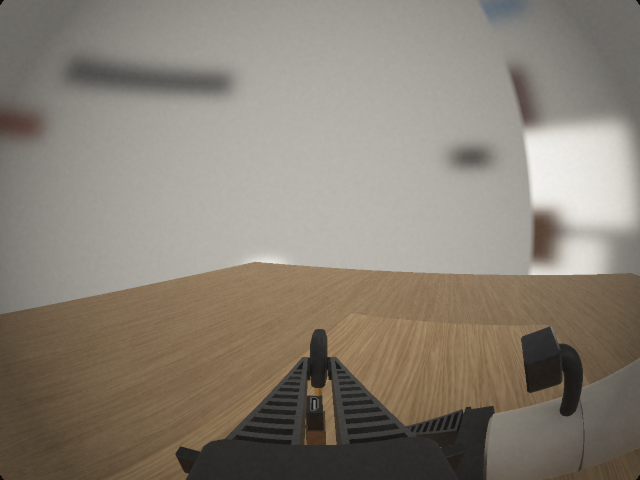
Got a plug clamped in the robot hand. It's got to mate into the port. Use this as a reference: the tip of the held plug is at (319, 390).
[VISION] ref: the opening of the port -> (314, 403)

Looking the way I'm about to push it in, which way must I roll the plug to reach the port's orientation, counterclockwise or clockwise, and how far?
Counterclockwise, 9°.

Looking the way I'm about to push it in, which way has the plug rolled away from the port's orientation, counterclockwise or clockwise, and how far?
Clockwise, 9°.
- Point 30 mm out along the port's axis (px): (312, 372)
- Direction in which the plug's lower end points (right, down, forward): [0.01, 1.00, 0.01]
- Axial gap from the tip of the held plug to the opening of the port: 15 mm
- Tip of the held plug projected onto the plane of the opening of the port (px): (320, 405)
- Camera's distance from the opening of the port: 19.7 cm

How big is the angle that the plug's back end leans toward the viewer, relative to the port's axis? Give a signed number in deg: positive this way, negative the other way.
-4
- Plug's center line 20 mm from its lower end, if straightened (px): (318, 368)
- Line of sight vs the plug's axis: 54°

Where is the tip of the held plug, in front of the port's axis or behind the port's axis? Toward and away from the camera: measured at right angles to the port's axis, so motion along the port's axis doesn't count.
In front

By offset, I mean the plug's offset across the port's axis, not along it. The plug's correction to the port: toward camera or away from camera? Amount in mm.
Away from camera, 2 mm.
